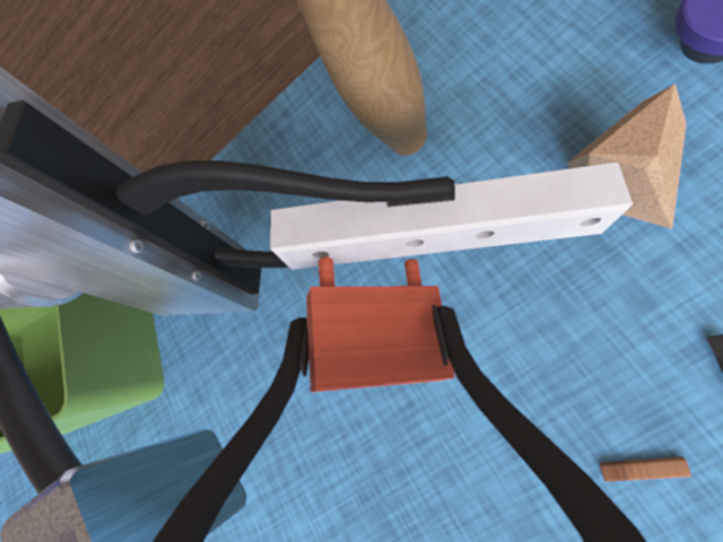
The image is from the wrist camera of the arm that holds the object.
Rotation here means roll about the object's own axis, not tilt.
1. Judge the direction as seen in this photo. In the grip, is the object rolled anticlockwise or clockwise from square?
Clockwise
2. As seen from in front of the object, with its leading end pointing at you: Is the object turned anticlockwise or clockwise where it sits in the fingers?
Anticlockwise
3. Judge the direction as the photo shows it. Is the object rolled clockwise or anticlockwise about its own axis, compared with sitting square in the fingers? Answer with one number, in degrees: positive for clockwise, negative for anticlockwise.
21
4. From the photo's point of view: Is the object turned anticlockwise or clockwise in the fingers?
Clockwise
